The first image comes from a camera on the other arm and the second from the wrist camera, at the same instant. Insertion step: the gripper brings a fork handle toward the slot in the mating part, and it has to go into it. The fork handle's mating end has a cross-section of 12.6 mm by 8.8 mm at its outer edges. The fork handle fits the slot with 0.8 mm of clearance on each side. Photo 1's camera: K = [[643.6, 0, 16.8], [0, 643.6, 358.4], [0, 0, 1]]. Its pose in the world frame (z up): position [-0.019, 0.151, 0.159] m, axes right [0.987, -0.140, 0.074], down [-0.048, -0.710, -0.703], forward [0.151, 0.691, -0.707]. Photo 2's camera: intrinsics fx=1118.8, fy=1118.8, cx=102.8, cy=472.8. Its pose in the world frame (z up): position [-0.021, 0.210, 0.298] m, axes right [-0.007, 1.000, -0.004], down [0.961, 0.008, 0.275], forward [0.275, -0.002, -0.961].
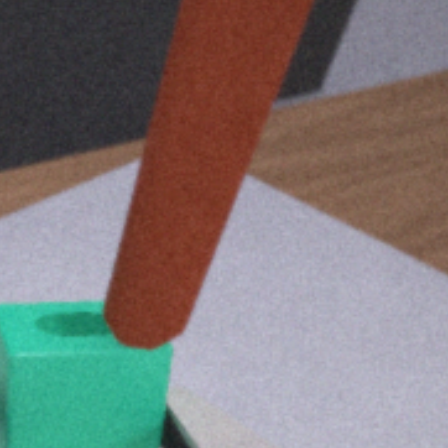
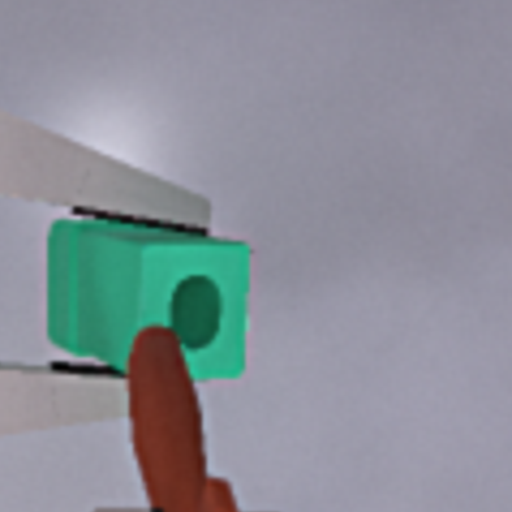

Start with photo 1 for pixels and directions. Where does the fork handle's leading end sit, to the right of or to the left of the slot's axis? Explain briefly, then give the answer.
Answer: Leading end at x=137, y=336, slot at x=77, y=323
Gap along the axis ≈ 1.2 mm
Pushed straight in, it lands at x=137, y=343
Its miss has a component of 60.8 px right
Scale that way ≈ 6.36 px/mm
Offset = 60.8 / 6.36 = 9.6 mm
=> Right
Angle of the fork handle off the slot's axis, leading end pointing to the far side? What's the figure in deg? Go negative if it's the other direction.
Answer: 19
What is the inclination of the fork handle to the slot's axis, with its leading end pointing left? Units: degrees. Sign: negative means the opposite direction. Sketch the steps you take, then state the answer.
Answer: Leading end at x=137, y=336
30 mm back along its center line: x=196, y=154
If it were straight, that would be at x=160, y=128
The difference has a component of 33.0 px right
At about 8.09 px/mm, that's 33.0 / 8.09 = 4.1 mm
Its rear end leans asin(4.1 / 30) = 8° that way, so its leading end points left
=> 8
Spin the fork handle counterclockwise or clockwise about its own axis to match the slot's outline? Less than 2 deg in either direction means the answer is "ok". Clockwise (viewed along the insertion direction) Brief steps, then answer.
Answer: Across its leading end, its midline runs from x=113, y=333 to x=162, y=340
Matched to the slot, that would run from x=114, y=336 to x=161, y=336
So it's rolled about 13° clockwise
=> Counterclockwise
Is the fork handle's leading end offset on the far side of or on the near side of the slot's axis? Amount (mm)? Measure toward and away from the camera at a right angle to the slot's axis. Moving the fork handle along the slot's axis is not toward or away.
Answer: Near side, 6.4 mm
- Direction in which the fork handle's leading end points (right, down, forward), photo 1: [-0.10, 0.70, 0.70]
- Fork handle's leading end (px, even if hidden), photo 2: x=152, y=354
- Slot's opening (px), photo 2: x=195, y=312
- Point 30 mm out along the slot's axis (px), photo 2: x=272, y=337
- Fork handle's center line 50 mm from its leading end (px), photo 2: x=166, y=425
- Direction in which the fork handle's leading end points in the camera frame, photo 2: [0.00, -0.30, 0.95]
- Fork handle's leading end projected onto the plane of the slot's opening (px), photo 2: x=150, y=353
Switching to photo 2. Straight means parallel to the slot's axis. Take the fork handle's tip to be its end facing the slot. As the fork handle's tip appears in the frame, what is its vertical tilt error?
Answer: Tip tilted up
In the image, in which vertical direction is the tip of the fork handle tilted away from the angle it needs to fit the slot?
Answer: Up
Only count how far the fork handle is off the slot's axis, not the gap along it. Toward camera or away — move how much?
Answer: 5.9 mm away from the camera.
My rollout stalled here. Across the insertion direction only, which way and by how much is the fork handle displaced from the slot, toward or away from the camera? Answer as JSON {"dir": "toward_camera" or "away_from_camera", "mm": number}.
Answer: {"dir": "toward_camera", "mm": 5.9}
